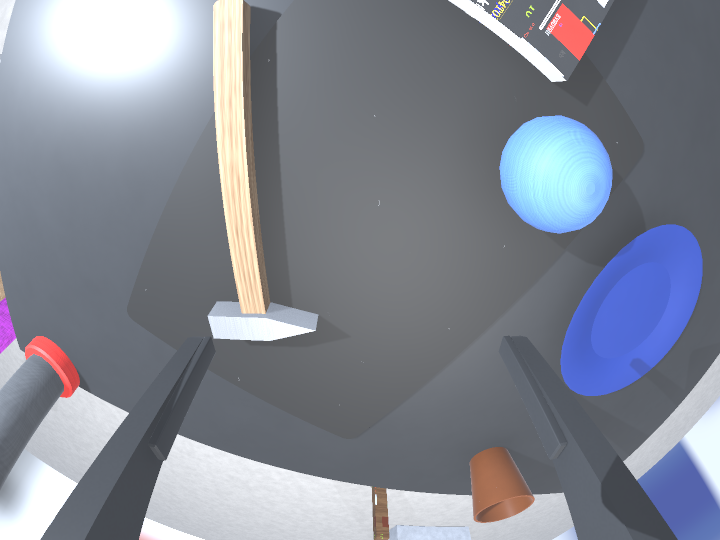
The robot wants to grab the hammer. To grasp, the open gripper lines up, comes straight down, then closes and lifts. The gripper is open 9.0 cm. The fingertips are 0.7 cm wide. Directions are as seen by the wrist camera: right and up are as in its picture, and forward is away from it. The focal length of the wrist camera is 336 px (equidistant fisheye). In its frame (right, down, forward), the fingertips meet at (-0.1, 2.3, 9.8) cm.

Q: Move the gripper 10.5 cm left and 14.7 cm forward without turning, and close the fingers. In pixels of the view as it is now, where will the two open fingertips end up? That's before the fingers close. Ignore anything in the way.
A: (174, 298) and (277, 301)

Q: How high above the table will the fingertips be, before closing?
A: 1.0 cm

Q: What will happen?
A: It's held firmly, and lifts cleanly.

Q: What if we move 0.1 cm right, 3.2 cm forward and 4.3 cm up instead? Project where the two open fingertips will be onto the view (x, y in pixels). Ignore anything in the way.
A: (248, 220) and (472, 220)

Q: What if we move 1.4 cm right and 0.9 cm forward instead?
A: (263, 340) and (525, 336)

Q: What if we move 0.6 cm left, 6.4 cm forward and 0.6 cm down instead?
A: (256, 328) and (437, 328)

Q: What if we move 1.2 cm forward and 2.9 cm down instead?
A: (234, 412) and (480, 411)
